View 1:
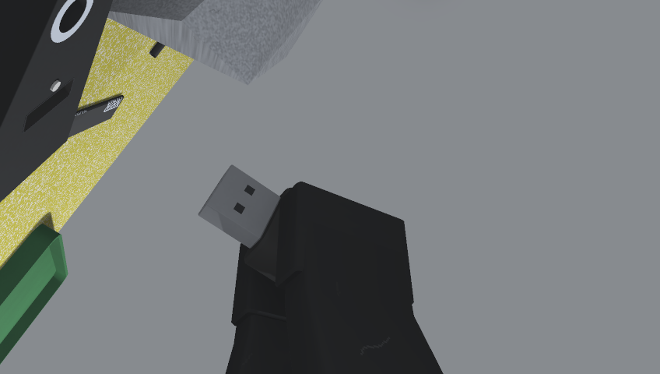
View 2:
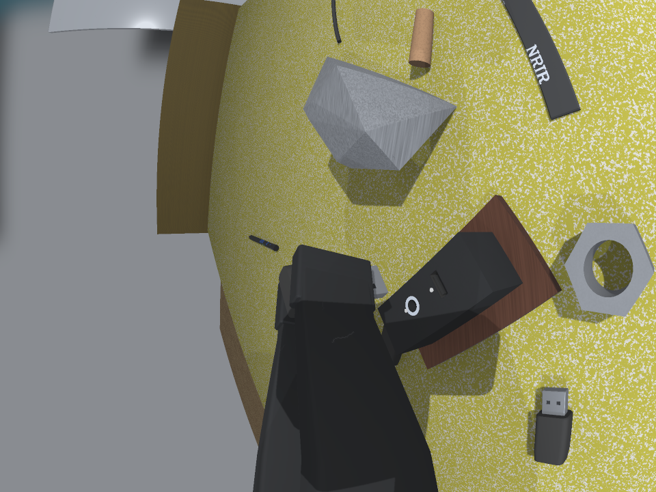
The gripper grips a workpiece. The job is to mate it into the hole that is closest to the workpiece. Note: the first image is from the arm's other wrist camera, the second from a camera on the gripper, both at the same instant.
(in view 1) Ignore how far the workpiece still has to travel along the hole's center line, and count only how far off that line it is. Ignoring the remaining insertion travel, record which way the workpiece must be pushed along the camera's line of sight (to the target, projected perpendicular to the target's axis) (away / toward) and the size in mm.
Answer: Toward, 3.4 mm
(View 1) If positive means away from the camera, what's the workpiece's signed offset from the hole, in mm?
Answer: +3.4 mm
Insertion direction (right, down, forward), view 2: [0.87, -0.03, 0.48]
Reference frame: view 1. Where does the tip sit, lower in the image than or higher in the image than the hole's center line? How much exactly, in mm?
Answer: 3.6 mm higher
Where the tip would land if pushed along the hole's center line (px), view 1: (66, 91)
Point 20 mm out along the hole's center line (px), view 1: (150, 169)
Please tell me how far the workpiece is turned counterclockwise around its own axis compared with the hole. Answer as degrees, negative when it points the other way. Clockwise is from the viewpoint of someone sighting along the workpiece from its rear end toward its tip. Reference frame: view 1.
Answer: -0.7
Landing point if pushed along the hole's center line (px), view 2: (434, 274)
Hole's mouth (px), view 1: (49, 104)
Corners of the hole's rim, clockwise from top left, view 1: (26, 115), (73, 78), (68, 95), (23, 132)
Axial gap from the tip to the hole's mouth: 31.5 mm
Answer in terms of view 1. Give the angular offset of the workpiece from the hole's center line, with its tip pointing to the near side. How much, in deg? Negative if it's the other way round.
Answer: 0.0
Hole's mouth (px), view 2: (438, 284)
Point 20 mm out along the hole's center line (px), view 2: (406, 289)
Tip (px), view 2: (380, 281)
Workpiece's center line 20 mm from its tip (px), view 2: (334, 286)
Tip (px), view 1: (214, 188)
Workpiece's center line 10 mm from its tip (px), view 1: (258, 216)
